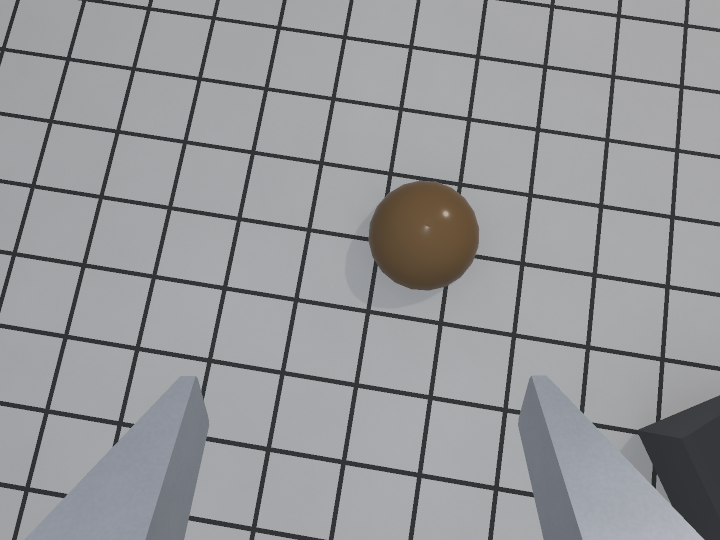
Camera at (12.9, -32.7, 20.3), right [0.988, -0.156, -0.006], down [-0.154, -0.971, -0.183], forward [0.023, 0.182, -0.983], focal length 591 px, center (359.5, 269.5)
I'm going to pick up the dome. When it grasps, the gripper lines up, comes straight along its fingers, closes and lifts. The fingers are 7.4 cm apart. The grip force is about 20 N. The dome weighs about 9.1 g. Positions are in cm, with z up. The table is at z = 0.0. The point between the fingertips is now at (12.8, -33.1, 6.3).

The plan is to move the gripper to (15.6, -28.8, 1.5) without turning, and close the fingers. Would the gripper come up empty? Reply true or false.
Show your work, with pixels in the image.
Open fingertips: (312, 249) and (539, 249)
Their height above the table: 1.5 cm
Way in: clear.
The fingers overlap it by 0.4 cm from their tips.
They meet a corner or a slope.
That's too steep for friction to hold.
Answer: true

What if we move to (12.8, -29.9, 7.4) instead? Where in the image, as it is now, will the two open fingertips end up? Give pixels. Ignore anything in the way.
(174, 255) and (507, 254)

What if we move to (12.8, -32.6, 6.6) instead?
(198, 376) and (522, 376)

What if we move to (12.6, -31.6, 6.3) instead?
(186, 335) and (500, 335)
